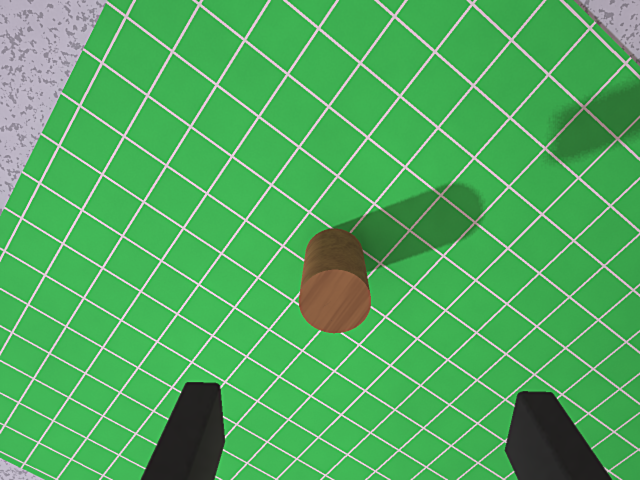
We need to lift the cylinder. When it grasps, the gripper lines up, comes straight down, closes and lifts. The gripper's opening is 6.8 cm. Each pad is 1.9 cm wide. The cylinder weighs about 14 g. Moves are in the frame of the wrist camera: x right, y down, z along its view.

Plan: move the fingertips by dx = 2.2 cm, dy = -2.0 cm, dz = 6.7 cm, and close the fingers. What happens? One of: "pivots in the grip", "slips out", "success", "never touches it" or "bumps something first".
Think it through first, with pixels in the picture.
Open fingertips: (316, 294) and (489, 298)
Their height above the table: 2.9 cm
Way in: a finger hits the cylinder at (312, 290).
Answer: bumps something first

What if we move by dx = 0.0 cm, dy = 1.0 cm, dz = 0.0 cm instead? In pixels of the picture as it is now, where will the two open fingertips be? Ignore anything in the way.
(223, 452) and (509, 461)

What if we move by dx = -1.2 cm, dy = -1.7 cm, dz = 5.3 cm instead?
(222, 307) and (411, 311)

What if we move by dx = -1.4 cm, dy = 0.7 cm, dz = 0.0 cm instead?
(164, 441) and (449, 450)

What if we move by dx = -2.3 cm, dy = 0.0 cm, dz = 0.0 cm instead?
(128, 412) and (413, 420)
